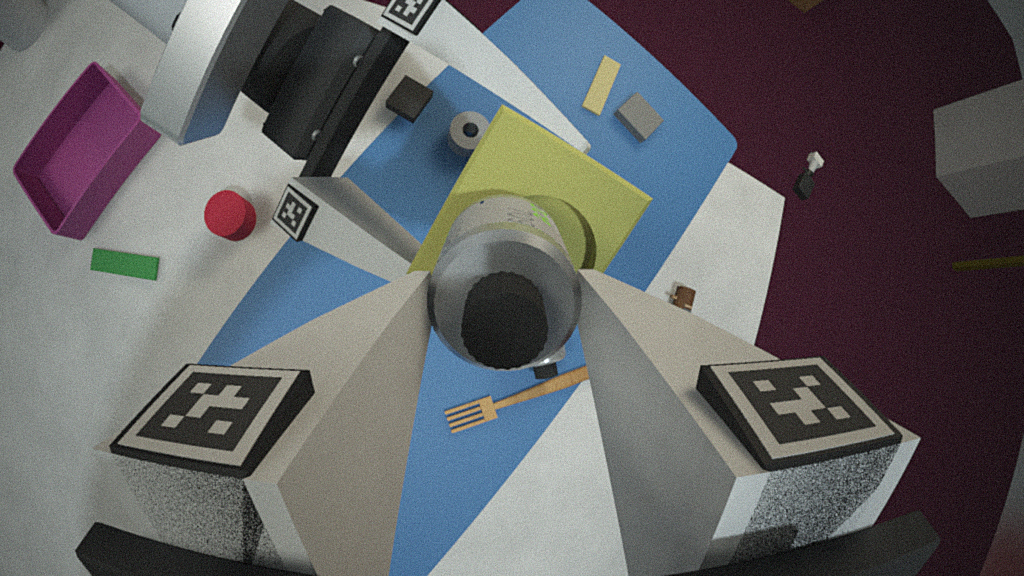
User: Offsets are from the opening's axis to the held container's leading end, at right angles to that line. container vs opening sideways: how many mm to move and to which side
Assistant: 10.8 mm, right

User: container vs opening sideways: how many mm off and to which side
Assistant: 10.8 mm, left

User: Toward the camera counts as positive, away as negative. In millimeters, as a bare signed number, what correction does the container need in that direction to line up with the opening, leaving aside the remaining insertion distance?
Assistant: -4.8

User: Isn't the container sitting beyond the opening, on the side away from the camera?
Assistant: No
